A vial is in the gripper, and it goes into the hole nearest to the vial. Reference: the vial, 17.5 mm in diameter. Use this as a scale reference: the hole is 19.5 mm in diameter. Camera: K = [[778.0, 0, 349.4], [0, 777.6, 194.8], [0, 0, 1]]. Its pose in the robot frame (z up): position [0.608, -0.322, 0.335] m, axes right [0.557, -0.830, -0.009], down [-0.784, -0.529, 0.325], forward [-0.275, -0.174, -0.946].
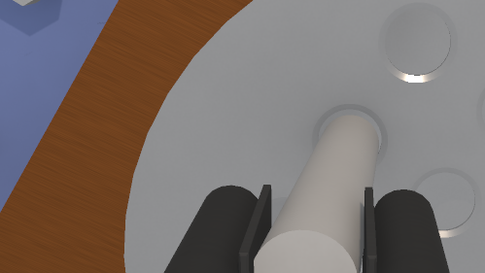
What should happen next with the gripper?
Tilt the vial's tail end 3° right and 4° away from the camera, pivoting on its tip. Then guide it straight in.
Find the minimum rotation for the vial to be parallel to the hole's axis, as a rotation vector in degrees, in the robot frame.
[5, -1, 0]
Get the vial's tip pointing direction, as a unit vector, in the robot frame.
[-0.02, -0.09, -1.00]
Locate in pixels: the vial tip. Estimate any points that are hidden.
(350, 143)
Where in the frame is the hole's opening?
(349, 141)
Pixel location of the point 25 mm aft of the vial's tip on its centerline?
(344, 161)
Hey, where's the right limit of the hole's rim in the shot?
(381, 142)
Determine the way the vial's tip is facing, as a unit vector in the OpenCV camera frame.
[0.07, -0.26, 0.96]
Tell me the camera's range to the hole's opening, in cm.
23.8 cm
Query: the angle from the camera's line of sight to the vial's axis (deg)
12
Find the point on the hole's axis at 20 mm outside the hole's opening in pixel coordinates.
(349, 159)
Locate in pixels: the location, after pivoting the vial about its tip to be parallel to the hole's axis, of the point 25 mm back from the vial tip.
(349, 167)
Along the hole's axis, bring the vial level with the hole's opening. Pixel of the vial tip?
(350, 141)
